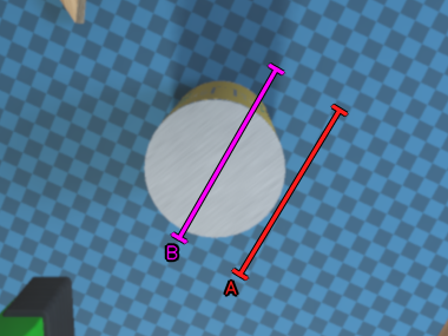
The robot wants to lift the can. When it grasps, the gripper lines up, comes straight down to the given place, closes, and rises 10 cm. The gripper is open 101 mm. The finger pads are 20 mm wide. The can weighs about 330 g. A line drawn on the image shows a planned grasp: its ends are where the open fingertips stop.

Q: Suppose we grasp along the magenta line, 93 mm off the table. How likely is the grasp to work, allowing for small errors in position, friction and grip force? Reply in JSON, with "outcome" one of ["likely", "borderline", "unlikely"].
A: {"outcome": "likely"}
